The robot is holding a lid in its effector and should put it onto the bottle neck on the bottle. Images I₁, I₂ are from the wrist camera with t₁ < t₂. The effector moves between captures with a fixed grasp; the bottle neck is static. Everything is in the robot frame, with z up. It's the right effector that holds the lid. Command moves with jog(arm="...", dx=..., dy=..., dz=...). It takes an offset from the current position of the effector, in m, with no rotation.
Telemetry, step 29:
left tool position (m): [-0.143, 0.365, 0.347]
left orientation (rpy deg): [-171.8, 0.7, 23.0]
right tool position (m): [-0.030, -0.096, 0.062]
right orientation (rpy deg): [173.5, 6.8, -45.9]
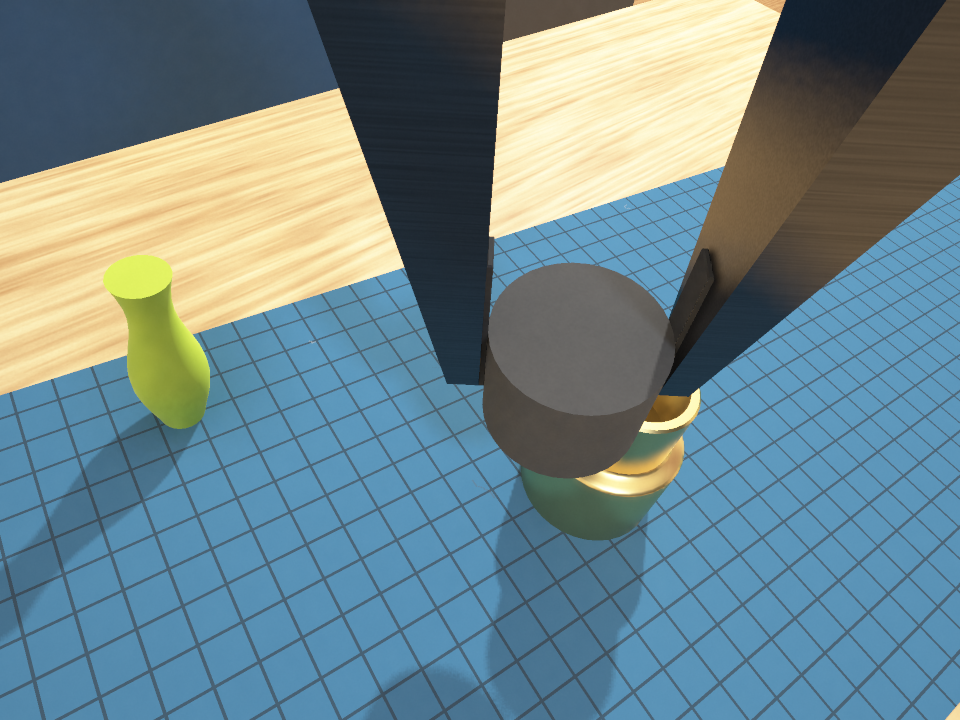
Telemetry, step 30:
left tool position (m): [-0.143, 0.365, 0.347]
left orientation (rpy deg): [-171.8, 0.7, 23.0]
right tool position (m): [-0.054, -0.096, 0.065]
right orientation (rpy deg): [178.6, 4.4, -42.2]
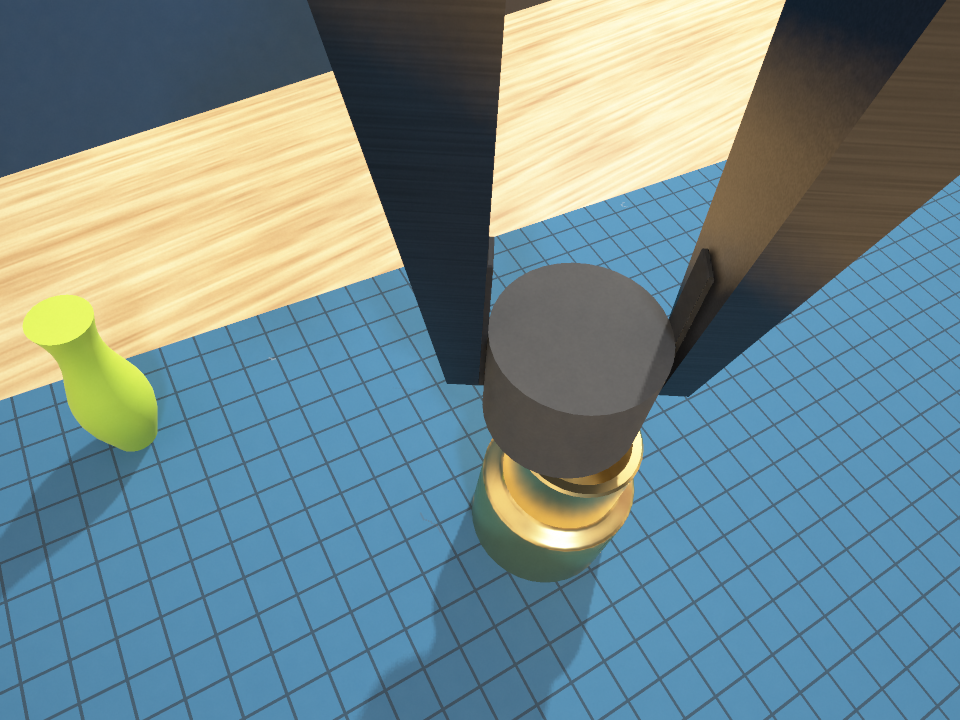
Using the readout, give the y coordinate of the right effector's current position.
-0.096

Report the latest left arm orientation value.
[-171.8, 0.7, 23.0]
